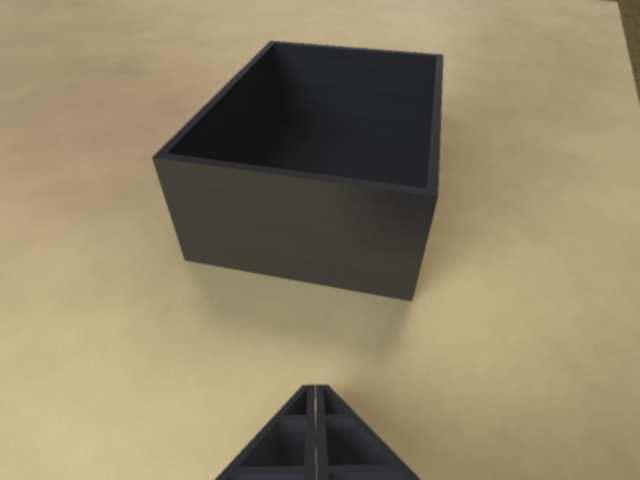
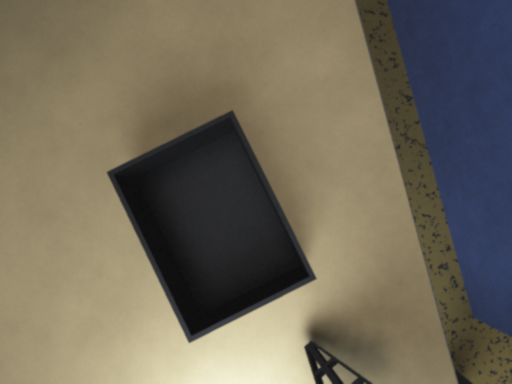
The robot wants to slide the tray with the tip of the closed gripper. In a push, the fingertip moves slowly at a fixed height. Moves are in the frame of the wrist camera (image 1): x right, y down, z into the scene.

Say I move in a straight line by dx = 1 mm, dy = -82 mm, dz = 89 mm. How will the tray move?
It slides along with almost no turn.
